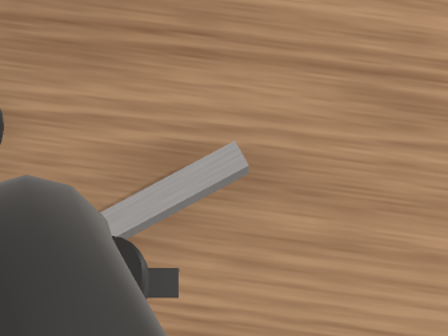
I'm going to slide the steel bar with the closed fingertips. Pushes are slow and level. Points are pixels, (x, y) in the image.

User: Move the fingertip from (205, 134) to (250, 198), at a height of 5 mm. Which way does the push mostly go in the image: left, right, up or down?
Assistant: down

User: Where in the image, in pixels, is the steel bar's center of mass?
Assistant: (163, 199)

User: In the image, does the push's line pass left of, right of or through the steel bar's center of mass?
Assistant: Right of it

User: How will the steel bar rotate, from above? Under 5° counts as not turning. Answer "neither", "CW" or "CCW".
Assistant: CW
